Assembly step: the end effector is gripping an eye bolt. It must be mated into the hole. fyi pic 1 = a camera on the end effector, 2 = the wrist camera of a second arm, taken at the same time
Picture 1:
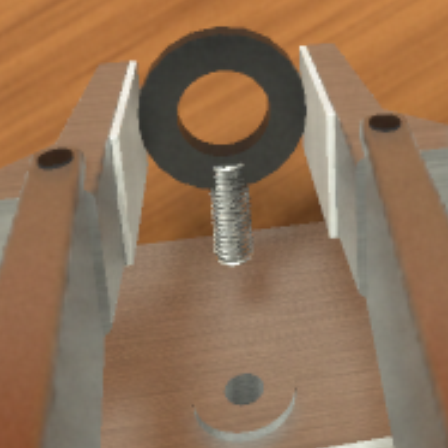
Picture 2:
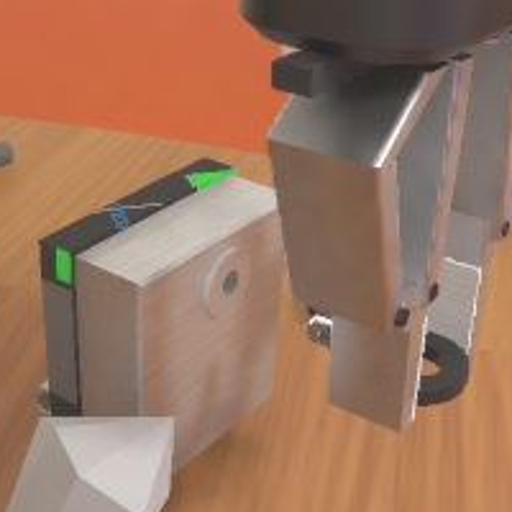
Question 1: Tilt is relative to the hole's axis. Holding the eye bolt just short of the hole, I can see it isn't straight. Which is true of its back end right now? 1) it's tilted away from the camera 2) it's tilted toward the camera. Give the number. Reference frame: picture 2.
2
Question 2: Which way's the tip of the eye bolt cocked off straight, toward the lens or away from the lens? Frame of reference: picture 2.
Away
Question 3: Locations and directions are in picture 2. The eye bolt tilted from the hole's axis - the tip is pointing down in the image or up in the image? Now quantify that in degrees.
2° down
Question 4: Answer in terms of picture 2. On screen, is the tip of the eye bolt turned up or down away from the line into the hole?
down
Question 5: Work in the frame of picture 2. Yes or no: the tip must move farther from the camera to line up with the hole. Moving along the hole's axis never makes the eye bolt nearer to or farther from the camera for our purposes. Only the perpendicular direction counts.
No
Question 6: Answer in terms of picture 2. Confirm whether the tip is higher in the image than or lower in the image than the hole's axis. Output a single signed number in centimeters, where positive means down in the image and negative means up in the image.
0.24
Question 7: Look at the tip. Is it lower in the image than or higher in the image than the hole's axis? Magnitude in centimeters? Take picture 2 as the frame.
0.24 cm lower
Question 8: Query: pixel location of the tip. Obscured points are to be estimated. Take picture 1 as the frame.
(234, 253)
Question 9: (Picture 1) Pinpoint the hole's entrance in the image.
(244, 389)
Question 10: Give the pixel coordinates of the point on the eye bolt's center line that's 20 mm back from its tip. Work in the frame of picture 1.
(227, 165)
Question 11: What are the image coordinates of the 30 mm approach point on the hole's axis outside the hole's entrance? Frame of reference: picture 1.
(235, 260)
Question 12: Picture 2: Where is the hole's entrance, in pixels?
(230, 283)
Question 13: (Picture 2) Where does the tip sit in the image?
(312, 327)
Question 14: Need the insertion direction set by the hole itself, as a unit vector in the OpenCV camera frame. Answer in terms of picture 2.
[-0.80, -0.41, 0.44]
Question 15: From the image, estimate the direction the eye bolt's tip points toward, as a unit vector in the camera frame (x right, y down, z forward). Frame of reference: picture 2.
[-0.80, -0.37, 0.47]
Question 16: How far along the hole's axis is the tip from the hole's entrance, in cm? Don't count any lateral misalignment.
2.95 cm
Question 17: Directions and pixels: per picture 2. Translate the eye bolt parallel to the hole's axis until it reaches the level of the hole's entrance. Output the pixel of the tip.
(230, 292)
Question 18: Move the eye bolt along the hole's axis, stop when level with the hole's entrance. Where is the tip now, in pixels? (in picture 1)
(243, 377)
